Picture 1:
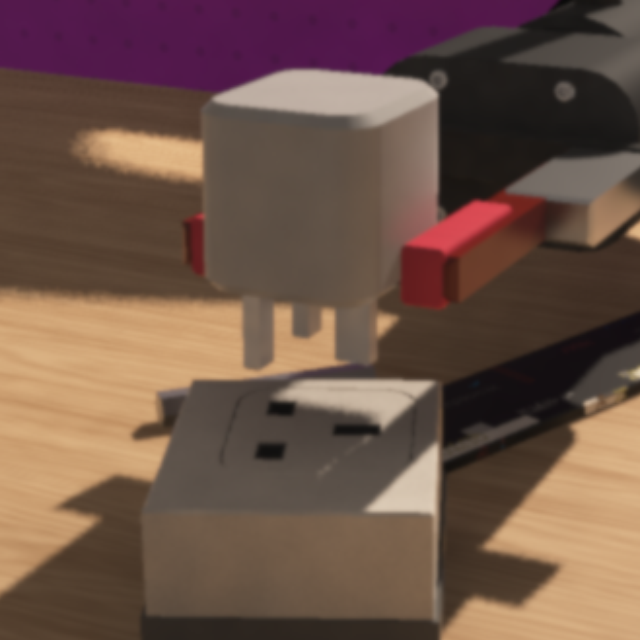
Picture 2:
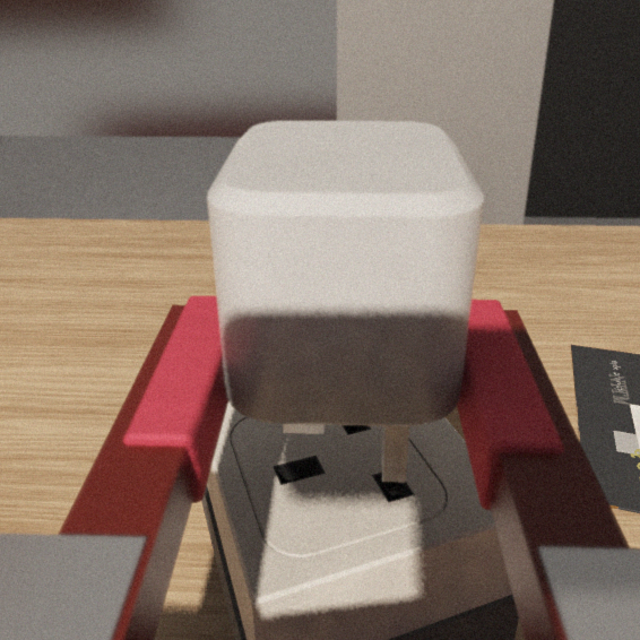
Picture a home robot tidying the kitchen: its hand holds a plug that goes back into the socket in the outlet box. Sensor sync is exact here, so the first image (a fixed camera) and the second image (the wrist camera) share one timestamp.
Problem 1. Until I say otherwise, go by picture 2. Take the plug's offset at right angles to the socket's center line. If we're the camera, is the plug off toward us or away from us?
toward us
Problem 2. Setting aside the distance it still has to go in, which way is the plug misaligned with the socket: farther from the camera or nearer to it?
Nearer
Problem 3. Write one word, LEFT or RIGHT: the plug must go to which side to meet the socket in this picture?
LEFT
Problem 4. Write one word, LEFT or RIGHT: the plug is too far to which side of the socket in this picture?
RIGHT
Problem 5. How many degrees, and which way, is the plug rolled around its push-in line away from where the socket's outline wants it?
22° clockwise.
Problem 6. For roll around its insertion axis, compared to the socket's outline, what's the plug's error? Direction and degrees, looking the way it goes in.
Clockwise 22°
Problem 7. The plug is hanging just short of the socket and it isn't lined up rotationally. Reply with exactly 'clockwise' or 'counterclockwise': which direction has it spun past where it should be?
clockwise
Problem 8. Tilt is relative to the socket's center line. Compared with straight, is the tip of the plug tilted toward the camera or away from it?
The tip is tilted 2° away from the camera.
